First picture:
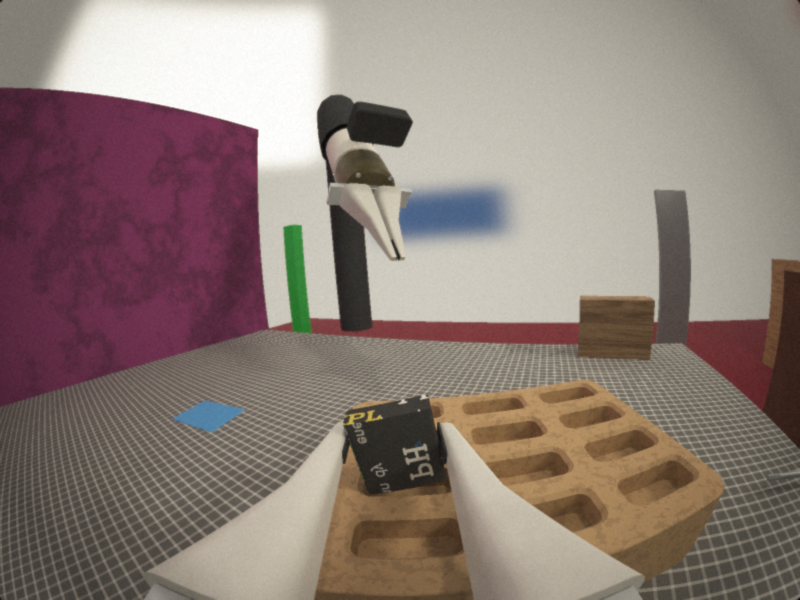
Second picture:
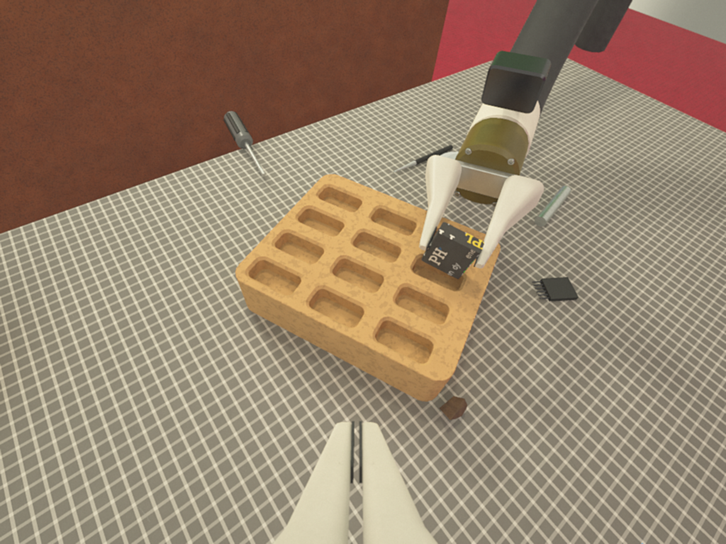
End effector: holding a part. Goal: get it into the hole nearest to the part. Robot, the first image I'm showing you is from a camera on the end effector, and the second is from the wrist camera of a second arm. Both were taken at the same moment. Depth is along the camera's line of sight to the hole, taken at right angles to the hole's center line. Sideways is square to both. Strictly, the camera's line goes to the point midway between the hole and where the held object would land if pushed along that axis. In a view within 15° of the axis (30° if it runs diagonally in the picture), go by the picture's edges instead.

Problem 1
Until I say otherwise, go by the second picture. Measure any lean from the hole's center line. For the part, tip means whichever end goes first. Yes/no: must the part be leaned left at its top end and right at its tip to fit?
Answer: yes
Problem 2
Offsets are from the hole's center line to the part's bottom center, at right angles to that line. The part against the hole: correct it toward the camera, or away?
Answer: toward the camera
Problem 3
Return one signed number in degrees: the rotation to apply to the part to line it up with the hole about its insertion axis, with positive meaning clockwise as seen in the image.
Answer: 3
